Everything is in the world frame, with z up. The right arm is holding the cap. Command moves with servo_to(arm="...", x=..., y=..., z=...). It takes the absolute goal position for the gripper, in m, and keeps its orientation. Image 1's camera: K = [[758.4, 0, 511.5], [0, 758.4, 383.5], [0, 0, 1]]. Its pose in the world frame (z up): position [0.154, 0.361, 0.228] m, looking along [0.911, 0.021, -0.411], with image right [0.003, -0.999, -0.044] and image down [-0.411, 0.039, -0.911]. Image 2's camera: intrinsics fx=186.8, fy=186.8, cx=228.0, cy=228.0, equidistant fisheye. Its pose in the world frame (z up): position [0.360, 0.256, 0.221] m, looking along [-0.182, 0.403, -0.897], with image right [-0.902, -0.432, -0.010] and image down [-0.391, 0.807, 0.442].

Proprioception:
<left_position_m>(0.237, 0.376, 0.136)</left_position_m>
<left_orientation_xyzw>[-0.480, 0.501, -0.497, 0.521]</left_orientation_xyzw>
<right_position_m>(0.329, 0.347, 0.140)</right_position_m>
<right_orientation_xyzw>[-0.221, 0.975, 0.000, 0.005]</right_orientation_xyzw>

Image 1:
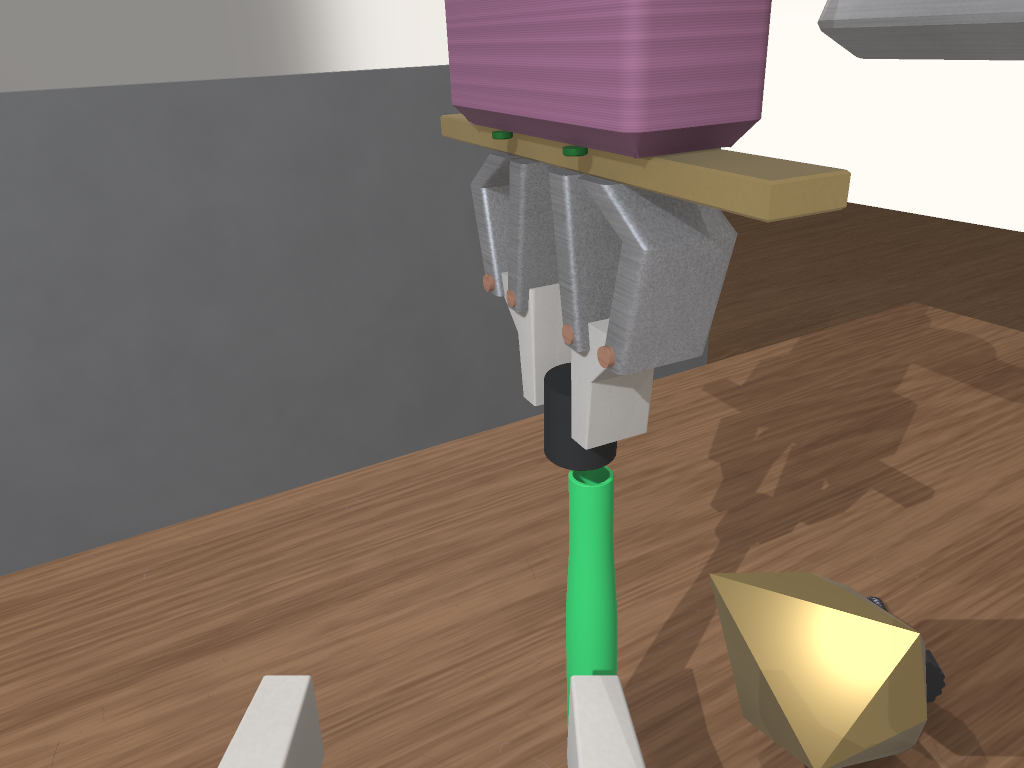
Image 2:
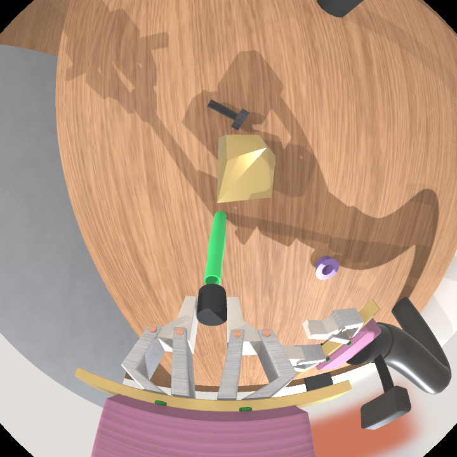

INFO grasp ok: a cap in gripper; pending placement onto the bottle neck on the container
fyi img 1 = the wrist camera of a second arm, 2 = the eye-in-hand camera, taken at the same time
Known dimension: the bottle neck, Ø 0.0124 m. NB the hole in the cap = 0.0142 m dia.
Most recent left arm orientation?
[-0.480, 0.501, -0.497, 0.521]
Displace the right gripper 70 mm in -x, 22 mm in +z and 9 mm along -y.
servo_to(arm="right", x=0.259, y=0.338, z=0.162)
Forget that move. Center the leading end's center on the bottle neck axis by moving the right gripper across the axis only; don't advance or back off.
servo_to(arm="right", x=0.331, y=0.344, z=0.140)
